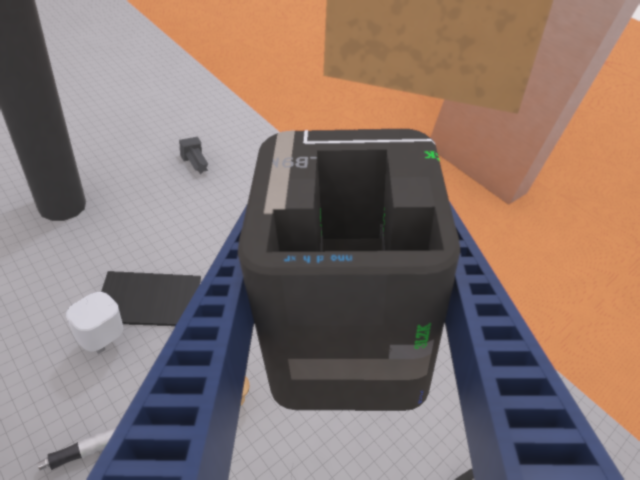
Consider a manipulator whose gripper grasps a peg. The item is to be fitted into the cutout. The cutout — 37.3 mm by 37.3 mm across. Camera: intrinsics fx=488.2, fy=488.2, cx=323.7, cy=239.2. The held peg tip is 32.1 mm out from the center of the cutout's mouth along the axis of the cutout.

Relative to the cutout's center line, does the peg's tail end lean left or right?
Right

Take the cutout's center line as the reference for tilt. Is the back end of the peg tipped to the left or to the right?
right

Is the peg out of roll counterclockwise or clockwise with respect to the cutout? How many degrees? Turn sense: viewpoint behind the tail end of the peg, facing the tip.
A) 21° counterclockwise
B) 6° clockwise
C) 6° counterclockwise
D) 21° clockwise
D

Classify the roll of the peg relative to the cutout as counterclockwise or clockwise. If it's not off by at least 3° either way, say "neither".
Clockwise

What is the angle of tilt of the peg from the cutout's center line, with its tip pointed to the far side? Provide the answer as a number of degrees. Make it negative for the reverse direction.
-6

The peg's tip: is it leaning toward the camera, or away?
toward

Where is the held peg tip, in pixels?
(436, 63)

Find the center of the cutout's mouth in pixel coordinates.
(353, 194)

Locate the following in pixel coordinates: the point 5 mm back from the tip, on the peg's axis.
(441, 35)

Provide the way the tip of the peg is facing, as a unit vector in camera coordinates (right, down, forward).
[-0.04, 0.78, 0.63]

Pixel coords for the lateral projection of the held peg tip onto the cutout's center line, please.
(353, 64)
